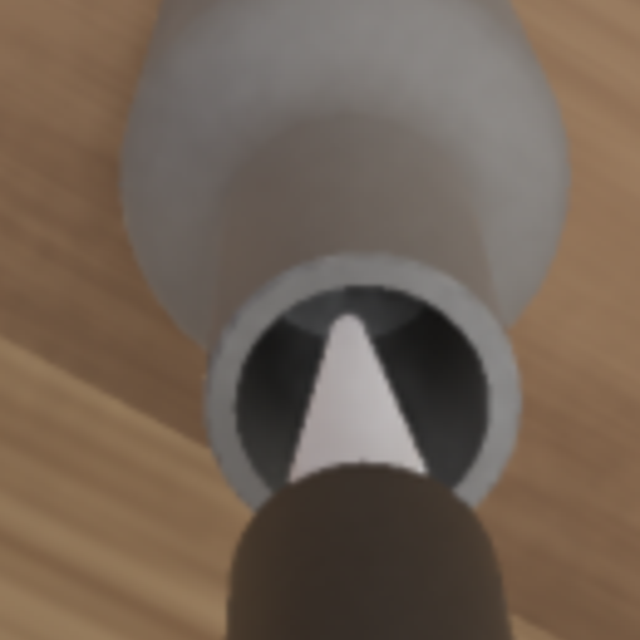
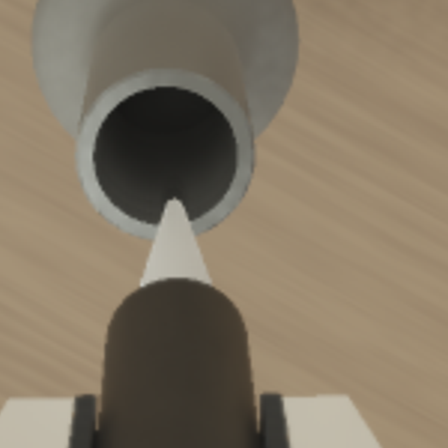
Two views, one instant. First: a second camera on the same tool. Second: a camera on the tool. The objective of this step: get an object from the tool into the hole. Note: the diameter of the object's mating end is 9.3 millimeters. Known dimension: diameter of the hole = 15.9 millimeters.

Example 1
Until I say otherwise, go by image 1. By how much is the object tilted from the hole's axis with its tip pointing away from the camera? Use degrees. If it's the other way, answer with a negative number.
0.0
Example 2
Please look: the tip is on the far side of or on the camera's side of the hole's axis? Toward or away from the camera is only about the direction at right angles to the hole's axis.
camera's side
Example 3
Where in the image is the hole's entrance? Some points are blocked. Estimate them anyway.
[362, 407]
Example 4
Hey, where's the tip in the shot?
[347, 330]
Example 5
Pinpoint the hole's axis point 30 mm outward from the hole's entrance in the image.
[379, 626]
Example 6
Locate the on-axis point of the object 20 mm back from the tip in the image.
[355, 455]
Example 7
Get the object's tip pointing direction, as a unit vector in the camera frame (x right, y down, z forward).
[0.00, -0.21, 0.98]
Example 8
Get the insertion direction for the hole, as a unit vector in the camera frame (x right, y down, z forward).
[0.00, -0.21, 0.98]
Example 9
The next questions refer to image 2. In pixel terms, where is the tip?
[174, 207]
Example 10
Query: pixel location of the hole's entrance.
[165, 156]
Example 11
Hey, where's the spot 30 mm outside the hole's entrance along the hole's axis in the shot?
[165, 256]
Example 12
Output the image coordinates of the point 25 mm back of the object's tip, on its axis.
[176, 295]
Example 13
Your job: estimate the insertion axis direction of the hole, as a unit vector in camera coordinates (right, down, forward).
[-0.03, -0.17, 0.98]
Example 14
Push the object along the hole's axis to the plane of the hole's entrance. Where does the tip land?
[174, 203]
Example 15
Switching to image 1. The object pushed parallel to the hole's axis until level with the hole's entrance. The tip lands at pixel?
[347, 324]
